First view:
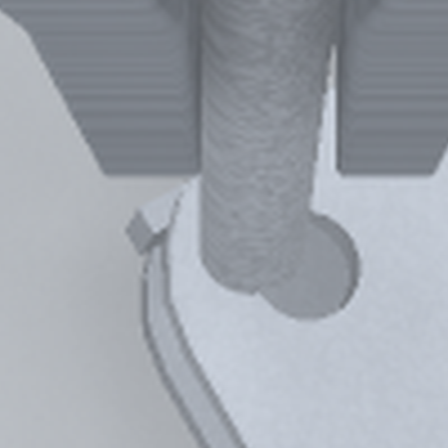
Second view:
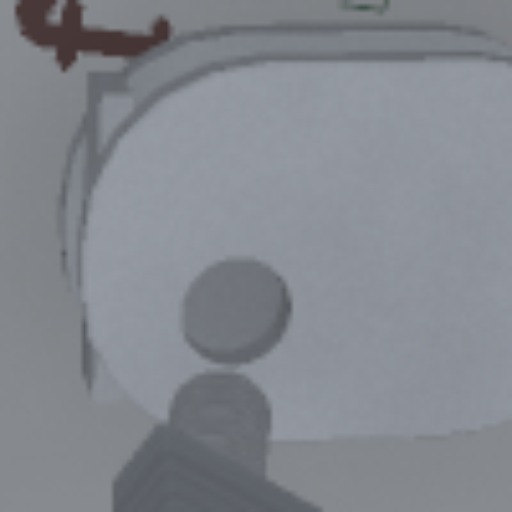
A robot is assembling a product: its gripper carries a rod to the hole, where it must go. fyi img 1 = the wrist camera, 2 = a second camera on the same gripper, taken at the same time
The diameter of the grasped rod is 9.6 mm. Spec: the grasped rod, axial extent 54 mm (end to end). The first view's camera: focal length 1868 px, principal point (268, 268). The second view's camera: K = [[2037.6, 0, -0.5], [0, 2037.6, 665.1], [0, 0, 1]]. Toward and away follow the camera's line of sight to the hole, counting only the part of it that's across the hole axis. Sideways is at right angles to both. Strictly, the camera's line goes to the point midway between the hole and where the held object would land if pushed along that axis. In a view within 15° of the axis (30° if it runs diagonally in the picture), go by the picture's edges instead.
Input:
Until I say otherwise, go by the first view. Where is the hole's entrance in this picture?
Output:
(305, 265)

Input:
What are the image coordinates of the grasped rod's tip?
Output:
(251, 251)

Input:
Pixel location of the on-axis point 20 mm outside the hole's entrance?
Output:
(360, 213)

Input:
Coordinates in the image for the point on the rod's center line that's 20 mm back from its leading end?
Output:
(258, 149)

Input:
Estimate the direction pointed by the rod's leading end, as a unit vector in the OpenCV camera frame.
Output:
[-0.04, 0.40, 0.92]

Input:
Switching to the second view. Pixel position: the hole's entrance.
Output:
(235, 312)

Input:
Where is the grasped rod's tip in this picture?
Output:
(221, 412)

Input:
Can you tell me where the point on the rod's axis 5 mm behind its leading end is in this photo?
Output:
(217, 434)

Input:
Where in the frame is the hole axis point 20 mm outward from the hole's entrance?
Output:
(279, 384)

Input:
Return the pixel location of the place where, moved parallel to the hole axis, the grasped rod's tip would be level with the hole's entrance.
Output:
(203, 379)

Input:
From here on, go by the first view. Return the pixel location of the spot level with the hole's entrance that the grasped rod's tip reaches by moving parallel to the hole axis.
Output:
(231, 272)

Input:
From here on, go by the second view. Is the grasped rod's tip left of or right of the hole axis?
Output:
Left

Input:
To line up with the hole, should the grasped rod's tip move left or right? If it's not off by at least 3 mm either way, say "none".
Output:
Right

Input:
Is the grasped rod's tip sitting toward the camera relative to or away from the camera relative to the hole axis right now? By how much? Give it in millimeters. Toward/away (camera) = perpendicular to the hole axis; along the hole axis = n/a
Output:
4 mm away

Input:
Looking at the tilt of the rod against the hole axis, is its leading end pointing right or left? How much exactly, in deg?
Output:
14.0 degrees right

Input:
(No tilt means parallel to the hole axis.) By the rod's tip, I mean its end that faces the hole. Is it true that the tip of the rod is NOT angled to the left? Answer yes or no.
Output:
yes

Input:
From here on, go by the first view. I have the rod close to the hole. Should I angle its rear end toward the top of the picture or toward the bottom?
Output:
Bottom

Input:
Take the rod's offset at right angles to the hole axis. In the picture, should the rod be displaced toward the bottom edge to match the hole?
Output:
No

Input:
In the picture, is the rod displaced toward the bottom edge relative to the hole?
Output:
Yes
